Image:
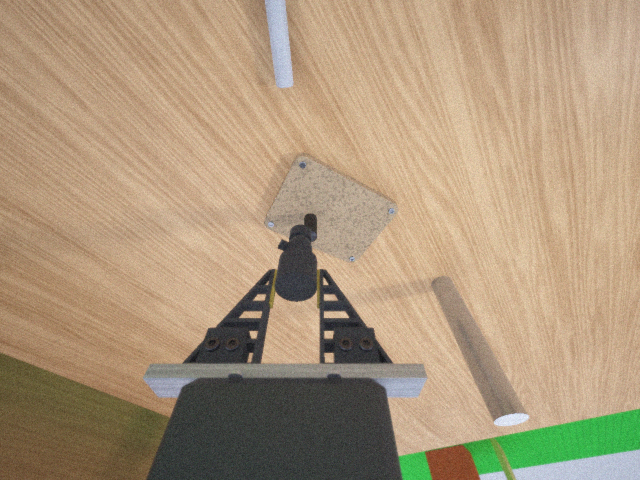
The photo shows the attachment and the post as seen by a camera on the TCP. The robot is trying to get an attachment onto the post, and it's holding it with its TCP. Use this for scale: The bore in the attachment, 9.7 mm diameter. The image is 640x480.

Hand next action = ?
Move the attachment 6.1 mm right and 4.0 mm away from the camera. Then guide it straight on.
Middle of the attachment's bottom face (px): [300, 233]
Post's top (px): [310, 238]
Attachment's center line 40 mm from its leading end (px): [296, 278]
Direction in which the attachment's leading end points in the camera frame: [0.00, -0.61, 0.79]
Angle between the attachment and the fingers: 0 degrees
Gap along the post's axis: 0.3 mm
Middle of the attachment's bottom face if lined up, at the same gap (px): [310, 238]
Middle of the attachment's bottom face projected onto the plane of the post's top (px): [300, 232]
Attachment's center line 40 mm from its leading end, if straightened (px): [298, 278]
